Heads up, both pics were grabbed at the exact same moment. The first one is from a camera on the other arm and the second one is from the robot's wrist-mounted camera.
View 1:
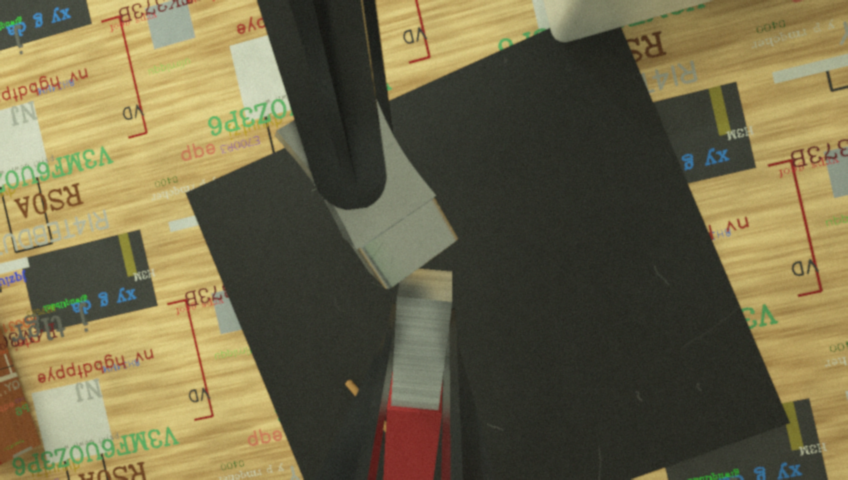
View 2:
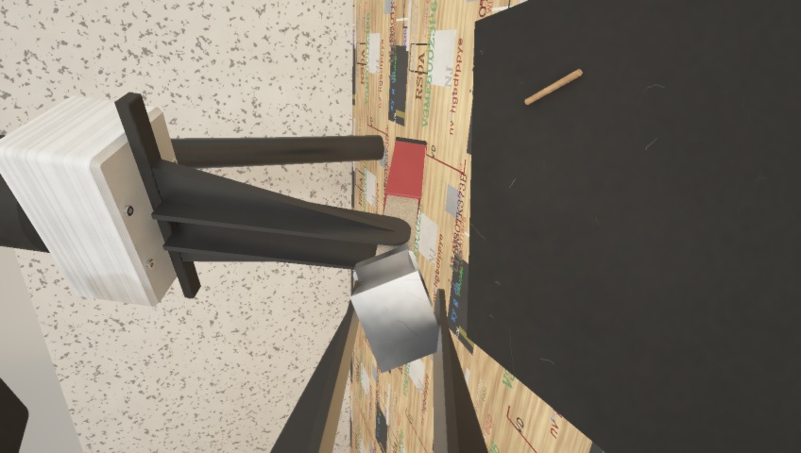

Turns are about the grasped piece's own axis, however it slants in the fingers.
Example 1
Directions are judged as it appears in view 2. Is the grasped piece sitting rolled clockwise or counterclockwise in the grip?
Counterclockwise
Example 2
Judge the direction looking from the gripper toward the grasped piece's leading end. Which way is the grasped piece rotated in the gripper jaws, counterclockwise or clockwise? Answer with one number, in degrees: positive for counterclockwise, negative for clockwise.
26
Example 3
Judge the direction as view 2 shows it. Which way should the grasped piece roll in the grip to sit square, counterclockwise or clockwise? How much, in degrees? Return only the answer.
26 degrees clockwise
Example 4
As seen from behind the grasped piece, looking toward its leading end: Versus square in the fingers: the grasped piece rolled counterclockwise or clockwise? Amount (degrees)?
26 degrees counterclockwise
